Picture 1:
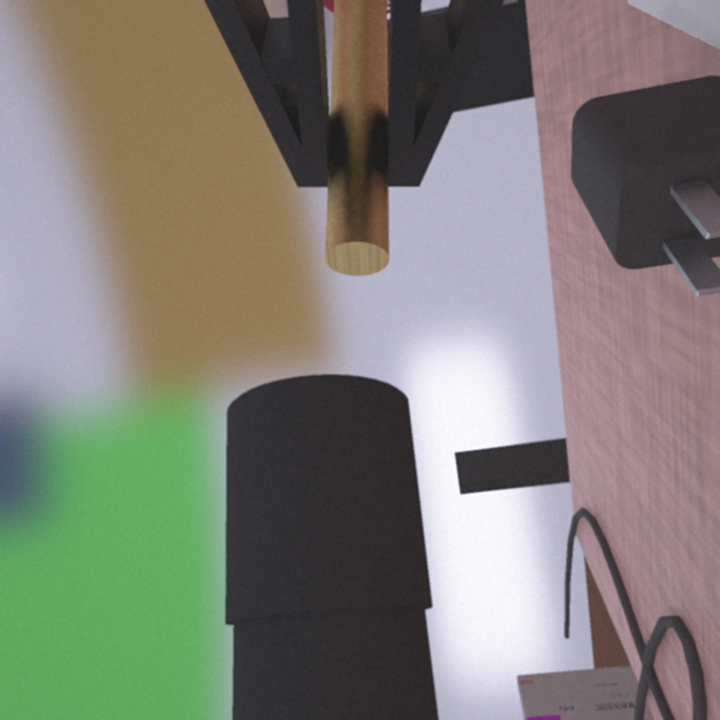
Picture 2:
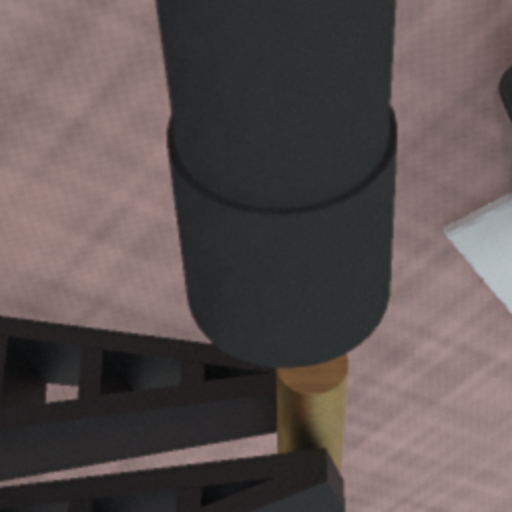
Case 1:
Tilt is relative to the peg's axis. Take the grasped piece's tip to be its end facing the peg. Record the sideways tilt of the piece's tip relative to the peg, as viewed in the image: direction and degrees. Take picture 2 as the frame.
Right, 2°
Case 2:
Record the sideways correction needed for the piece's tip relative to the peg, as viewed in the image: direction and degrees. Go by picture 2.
Left, 2°
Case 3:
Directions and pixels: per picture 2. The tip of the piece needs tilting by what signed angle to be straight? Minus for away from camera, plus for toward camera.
-5°
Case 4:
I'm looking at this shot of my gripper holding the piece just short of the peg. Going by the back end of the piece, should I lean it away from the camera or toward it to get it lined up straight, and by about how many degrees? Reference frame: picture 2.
Toward the camera, 5°
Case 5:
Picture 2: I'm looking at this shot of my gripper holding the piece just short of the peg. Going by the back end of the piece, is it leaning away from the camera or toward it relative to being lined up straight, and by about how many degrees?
Away from the camera, 5°
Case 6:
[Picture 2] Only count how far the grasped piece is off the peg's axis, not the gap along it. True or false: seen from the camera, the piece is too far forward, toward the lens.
True
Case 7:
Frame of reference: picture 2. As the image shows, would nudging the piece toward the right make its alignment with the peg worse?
No
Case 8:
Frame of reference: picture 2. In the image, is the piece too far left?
Yes
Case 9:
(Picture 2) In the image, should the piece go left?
No
